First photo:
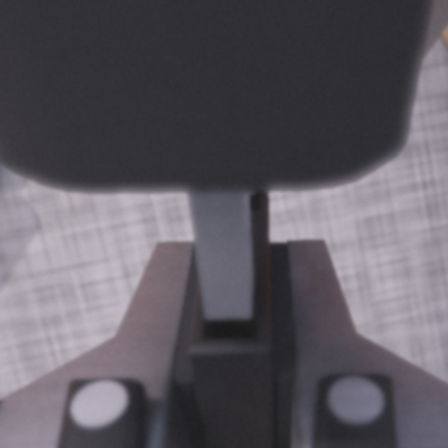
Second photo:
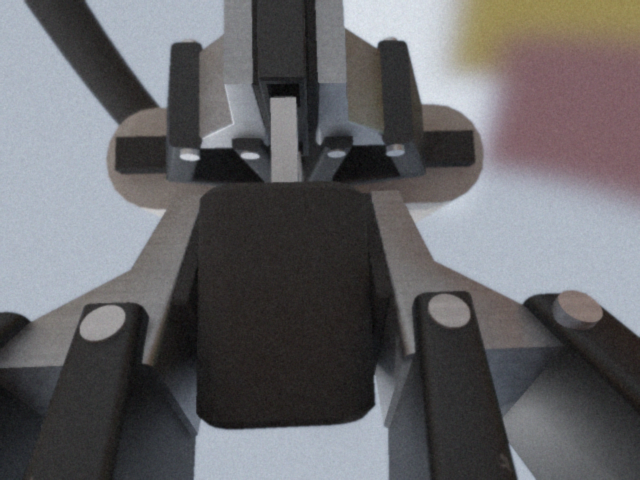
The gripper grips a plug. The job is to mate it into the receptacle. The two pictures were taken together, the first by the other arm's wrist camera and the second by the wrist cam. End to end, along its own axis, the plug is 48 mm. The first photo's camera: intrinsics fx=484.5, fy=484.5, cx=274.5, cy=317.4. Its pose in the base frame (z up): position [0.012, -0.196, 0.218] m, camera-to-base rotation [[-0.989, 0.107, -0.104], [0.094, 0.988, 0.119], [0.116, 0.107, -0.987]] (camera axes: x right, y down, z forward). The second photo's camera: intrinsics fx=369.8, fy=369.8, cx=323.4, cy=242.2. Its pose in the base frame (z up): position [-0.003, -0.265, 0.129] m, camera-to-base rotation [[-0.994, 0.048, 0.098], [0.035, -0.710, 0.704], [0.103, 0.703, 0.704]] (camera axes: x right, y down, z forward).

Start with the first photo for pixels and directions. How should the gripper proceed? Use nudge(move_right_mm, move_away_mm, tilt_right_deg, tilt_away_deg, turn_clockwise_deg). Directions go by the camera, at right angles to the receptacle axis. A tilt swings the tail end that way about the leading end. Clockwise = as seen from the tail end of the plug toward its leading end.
nudge(0.0, 0.0, 0, 0, 0)
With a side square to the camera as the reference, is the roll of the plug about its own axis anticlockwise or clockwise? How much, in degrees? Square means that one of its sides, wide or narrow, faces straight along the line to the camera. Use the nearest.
clockwise, 5°
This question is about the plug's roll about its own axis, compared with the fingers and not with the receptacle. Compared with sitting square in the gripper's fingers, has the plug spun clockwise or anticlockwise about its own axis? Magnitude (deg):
0°
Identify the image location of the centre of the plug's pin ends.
(235,233)
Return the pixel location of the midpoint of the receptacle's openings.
(236,245)
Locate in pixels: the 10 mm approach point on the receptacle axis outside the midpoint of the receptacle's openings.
(230,160)
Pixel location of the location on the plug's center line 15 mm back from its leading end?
(225,89)
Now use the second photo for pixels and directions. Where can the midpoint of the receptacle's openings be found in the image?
(288,126)
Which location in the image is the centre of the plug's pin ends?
(288,133)
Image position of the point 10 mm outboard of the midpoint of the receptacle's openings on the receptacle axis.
(289,174)
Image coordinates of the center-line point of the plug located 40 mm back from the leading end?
(293,342)
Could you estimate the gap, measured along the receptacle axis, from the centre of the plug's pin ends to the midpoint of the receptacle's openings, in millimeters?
1.6 mm
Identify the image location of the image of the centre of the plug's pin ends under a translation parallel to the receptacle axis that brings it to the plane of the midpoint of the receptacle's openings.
(288,126)
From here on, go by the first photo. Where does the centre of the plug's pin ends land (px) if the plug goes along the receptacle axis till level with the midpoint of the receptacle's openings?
(236,245)
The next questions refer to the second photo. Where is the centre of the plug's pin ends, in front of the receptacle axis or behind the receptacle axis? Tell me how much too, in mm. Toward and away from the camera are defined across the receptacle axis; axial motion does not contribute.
0.0 mm
